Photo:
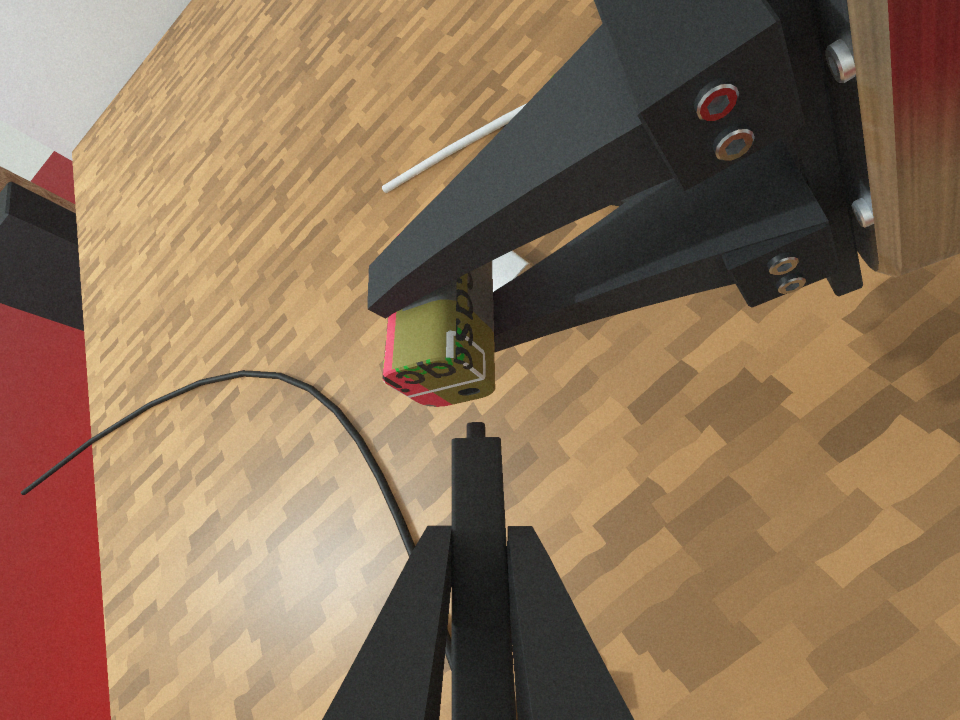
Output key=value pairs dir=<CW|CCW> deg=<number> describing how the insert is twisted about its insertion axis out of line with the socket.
dir=CW deg=29
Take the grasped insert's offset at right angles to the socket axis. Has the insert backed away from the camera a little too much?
Yes
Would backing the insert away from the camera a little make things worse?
Yes
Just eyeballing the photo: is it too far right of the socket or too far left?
It's too far right.
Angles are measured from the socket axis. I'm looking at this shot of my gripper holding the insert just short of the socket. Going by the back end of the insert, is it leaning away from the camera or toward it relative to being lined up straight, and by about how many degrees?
Toward the camera, 4°
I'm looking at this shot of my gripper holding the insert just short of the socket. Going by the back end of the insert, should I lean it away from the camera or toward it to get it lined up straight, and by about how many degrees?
Away from the camera, 4°
